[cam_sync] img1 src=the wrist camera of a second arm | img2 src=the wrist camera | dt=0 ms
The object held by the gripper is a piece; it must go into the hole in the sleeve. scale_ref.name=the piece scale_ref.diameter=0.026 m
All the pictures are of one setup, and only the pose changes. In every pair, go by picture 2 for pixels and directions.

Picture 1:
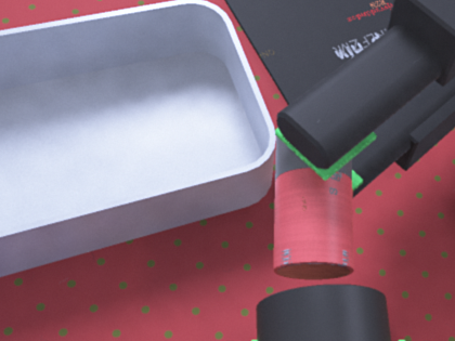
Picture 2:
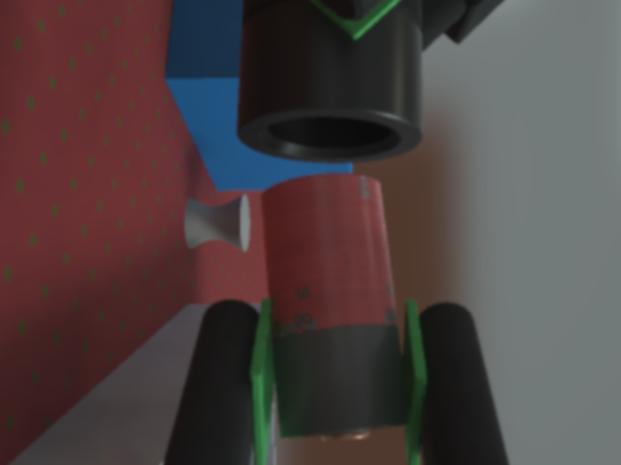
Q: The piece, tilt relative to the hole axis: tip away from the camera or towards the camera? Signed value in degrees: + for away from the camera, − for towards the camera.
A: 3.7

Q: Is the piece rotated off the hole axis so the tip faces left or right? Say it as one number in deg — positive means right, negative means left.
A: -6.9

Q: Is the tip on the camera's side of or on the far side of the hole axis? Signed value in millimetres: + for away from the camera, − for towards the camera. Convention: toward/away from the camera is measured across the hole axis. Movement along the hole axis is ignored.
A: 1.6
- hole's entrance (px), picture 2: (329, 139)
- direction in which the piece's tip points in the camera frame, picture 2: [-0.11, -0.95, 0.31]

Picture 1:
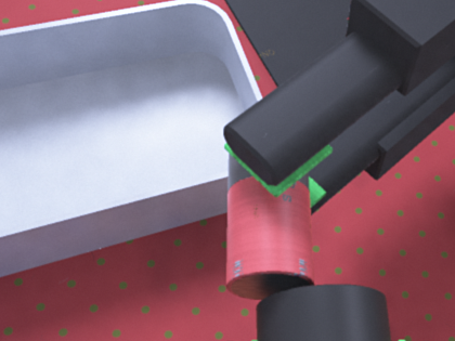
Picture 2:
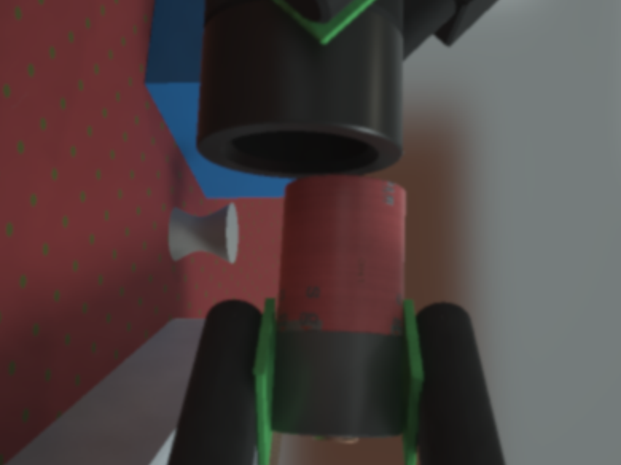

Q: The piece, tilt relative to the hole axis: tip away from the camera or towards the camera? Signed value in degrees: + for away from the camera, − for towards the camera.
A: 1.1

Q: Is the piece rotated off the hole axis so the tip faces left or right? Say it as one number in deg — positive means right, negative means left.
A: 1.4

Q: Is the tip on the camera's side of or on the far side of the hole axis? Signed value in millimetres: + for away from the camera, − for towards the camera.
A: 15.2
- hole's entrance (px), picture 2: (300, 154)
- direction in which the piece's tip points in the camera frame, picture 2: [0.04, -0.96, 0.27]

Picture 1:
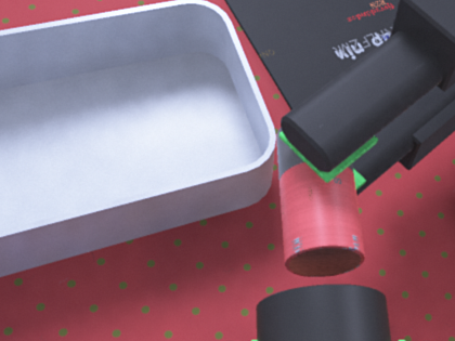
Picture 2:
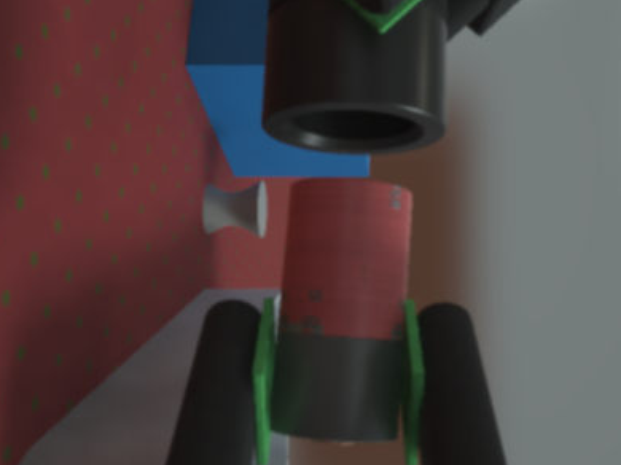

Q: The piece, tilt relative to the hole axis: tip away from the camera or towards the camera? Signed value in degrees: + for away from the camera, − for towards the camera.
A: -0.7

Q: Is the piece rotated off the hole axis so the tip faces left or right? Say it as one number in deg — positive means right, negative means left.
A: 2.4

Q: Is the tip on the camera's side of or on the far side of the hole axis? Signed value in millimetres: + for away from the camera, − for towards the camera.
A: -2.2
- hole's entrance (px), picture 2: (353, 131)
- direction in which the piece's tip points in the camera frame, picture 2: [0.07, -0.97, 0.22]

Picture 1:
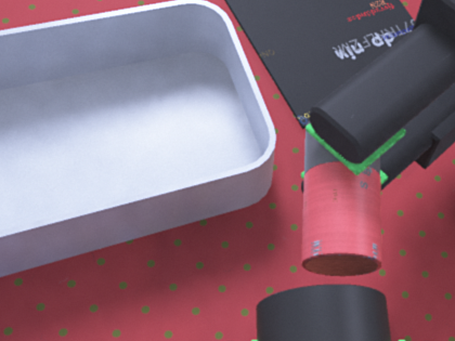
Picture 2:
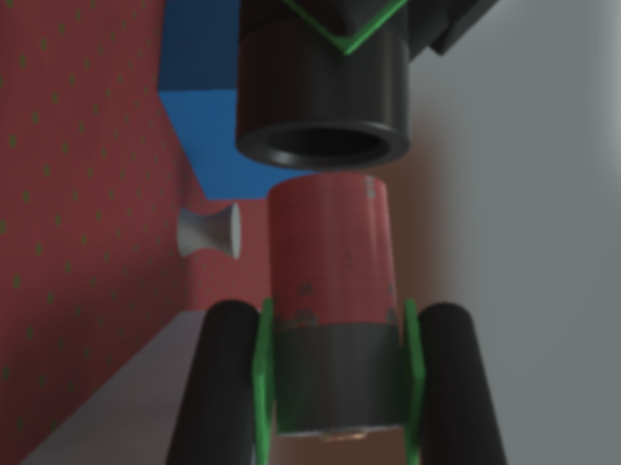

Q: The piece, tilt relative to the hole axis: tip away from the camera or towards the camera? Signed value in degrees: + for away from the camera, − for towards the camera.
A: 4.9

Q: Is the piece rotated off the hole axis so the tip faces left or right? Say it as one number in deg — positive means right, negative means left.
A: -3.8

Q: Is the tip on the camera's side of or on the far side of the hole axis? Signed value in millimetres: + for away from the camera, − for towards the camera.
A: -7.4
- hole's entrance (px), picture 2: (323, 148)
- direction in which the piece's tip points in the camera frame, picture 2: [-0.08, -0.94, 0.34]

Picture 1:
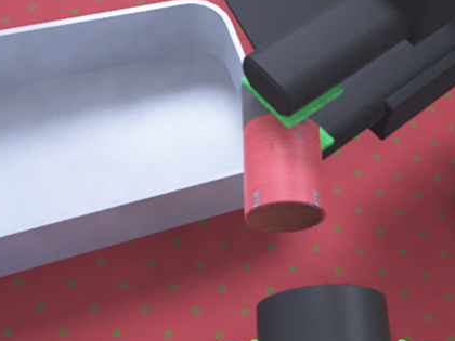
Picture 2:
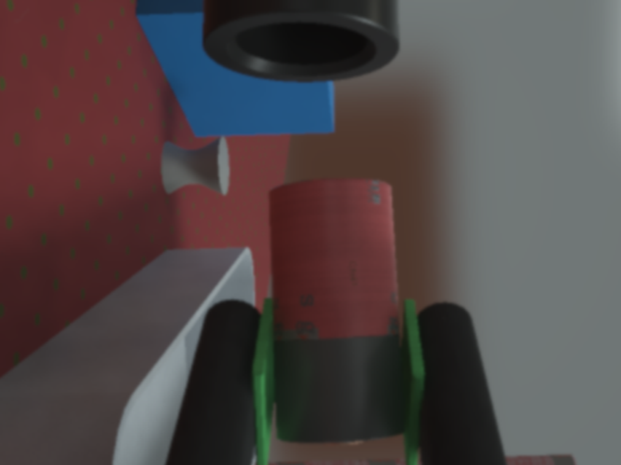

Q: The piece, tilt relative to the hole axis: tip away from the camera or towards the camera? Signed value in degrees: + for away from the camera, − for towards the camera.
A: -0.1

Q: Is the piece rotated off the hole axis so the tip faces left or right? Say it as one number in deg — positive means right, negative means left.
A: -2.6

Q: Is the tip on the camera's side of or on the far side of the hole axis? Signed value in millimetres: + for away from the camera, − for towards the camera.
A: 9.7
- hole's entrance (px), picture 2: (301, 51)
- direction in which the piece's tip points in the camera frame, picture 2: [-0.05, -0.98, 0.20]

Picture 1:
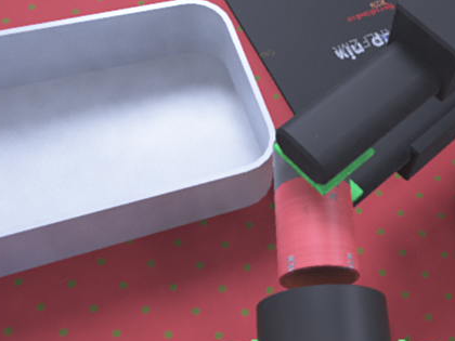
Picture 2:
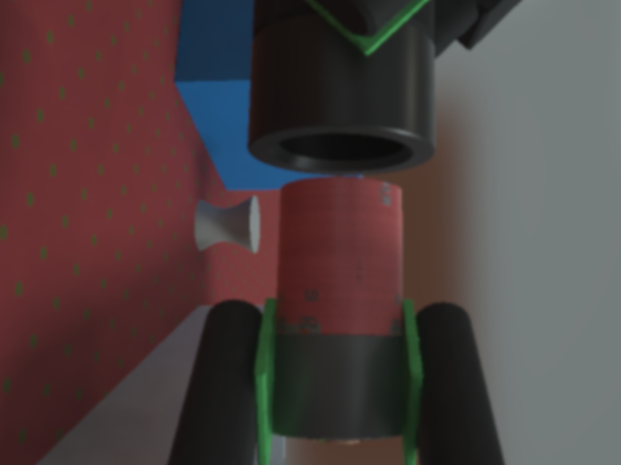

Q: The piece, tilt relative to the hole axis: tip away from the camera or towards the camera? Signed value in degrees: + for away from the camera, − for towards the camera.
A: 0.0

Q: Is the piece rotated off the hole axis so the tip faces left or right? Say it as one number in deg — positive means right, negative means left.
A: 0.0

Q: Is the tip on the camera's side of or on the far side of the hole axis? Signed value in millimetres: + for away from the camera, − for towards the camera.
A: 0.0
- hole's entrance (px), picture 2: (341, 153)
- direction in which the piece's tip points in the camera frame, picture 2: [0.01, -0.97, 0.24]
